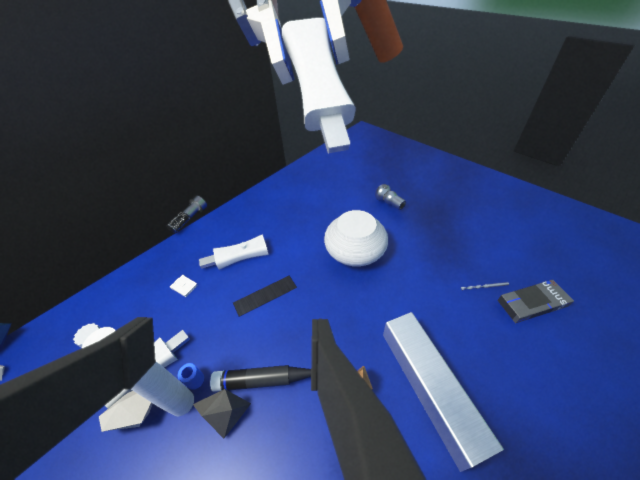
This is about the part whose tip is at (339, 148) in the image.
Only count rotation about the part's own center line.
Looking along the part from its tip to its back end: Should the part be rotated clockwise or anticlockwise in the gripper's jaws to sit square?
Anticlockwise
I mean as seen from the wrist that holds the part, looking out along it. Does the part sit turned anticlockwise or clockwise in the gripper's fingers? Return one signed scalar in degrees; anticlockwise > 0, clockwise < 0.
17
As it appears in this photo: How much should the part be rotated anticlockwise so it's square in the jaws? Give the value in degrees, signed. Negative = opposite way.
17
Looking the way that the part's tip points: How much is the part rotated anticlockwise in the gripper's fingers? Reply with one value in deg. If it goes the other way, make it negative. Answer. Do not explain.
17
